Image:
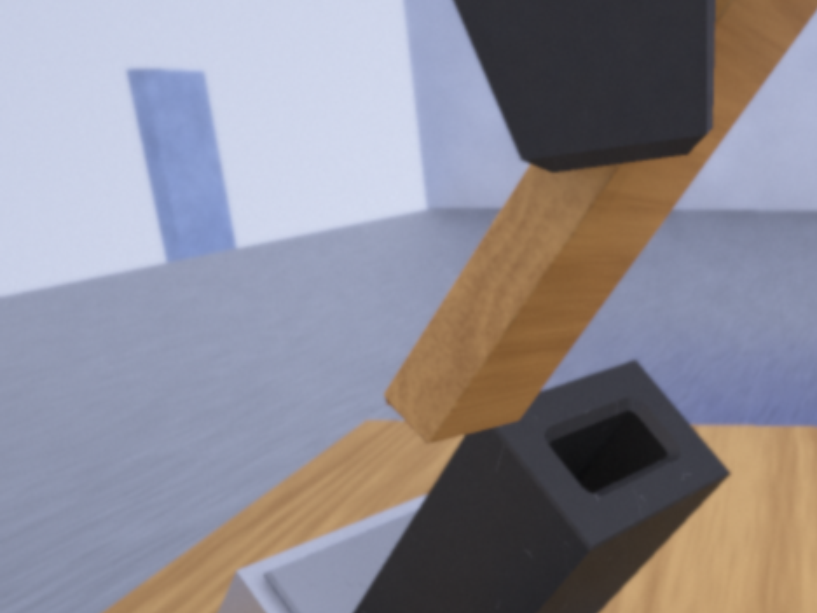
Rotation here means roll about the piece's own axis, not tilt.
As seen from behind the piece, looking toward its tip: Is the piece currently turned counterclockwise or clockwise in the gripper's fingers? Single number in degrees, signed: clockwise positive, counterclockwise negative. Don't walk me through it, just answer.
20.9
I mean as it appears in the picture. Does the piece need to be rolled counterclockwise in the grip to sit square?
Yes
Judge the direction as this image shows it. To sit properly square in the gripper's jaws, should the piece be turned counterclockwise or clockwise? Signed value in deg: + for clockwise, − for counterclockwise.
-20.9
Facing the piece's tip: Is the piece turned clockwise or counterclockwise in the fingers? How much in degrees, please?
20.9° counterclockwise
